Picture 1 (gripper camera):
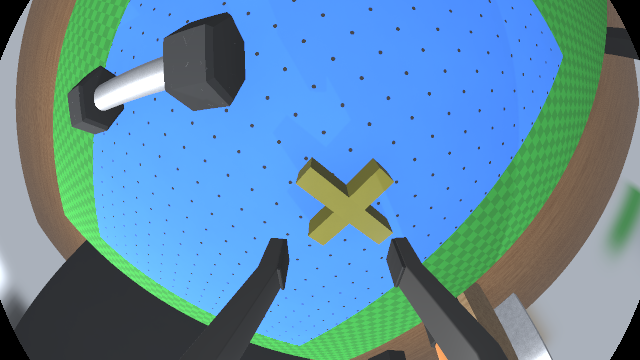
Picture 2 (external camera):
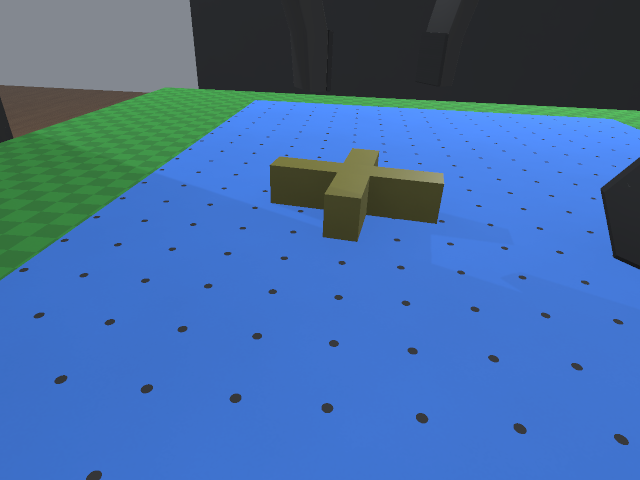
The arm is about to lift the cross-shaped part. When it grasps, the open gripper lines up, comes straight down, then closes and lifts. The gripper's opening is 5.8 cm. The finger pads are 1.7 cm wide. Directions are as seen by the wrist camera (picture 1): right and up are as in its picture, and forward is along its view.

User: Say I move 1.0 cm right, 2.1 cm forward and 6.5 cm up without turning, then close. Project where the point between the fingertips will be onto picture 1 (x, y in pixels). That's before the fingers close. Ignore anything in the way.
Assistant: (351, 142)

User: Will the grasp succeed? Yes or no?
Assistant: No

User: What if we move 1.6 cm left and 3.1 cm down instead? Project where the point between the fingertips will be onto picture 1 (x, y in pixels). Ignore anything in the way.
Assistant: (312, 296)

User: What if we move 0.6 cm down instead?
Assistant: (339, 260)

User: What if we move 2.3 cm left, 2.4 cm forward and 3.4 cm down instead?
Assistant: (302, 283)

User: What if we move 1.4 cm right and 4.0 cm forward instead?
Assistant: (353, 233)
